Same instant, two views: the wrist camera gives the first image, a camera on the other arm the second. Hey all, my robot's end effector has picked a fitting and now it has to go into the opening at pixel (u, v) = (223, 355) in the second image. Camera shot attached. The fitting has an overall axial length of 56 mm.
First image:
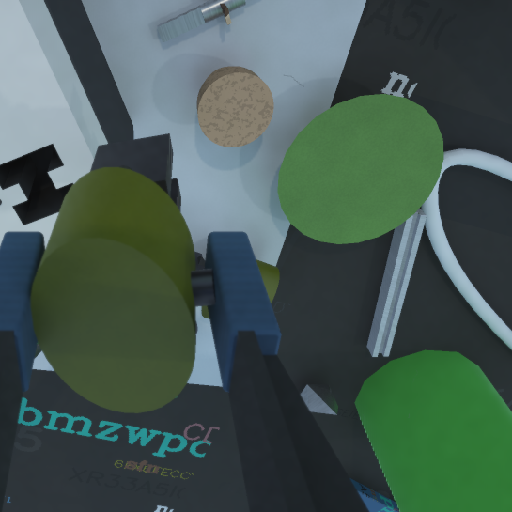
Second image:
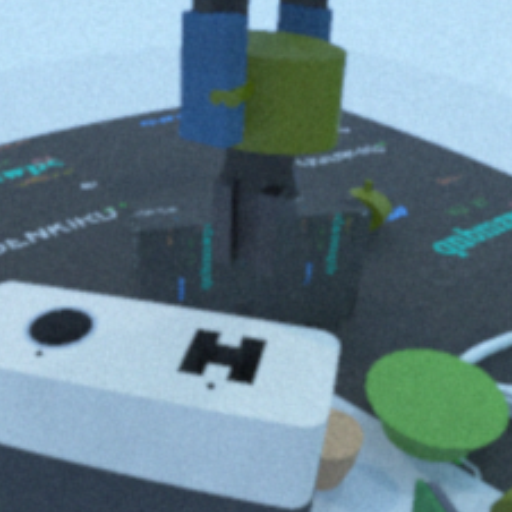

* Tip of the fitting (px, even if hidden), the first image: [141, 170]
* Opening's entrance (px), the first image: [37, 186]
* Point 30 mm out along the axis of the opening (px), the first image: [20, 247]
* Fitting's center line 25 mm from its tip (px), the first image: [131, 228]
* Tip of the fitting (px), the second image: [254, 253]
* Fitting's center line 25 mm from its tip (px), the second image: [258, 168]
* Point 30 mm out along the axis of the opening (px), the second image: [228, 241]
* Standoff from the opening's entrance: 12.6 mm
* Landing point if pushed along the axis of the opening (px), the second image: [251, 294]
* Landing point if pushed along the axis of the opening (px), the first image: [139, 149]

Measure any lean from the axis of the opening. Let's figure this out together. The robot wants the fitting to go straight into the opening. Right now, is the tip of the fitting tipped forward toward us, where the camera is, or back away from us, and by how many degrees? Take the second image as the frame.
Back away from us, 6 degrees.

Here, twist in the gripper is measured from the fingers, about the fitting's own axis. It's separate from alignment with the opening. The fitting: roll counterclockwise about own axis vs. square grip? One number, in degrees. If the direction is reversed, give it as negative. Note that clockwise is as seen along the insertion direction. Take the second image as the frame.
+12

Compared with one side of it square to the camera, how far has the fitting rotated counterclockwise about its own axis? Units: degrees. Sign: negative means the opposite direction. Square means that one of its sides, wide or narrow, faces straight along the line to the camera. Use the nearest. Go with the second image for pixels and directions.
-20

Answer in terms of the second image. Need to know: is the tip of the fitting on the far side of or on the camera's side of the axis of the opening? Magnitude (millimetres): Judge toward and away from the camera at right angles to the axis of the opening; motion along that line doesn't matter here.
27.8 mm to the far side

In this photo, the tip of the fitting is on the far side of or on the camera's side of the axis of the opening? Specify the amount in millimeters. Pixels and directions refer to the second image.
27.8 mm to the far side

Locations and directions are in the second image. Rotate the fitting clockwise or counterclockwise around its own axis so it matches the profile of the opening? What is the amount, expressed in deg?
10 deg counterclockwise

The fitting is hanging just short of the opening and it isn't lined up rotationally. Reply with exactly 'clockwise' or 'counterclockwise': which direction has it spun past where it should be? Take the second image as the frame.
clockwise

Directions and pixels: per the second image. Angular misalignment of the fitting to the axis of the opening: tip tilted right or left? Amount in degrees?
1 deg right

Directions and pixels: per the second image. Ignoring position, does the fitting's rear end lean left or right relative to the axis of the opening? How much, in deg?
1 deg left

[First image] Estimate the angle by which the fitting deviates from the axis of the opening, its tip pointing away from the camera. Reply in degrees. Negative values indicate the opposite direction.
-3

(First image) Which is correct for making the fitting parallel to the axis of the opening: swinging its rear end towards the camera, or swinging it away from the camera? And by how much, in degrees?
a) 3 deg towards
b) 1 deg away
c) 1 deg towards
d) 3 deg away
a
